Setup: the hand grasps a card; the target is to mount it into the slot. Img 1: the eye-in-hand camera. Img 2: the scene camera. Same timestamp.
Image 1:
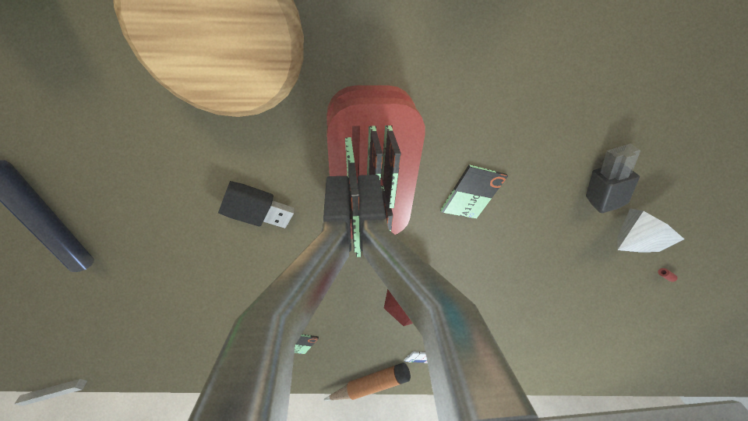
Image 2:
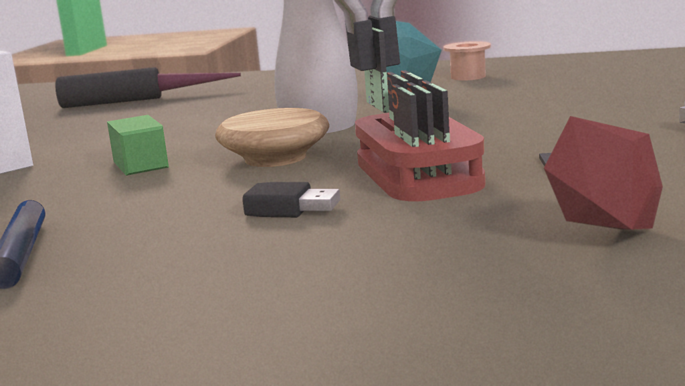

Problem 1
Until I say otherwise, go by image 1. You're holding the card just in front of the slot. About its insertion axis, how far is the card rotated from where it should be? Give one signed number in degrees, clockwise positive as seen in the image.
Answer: -2°

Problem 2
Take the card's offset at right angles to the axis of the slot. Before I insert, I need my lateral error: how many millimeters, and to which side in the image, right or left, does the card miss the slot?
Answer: 3.0 mm, left
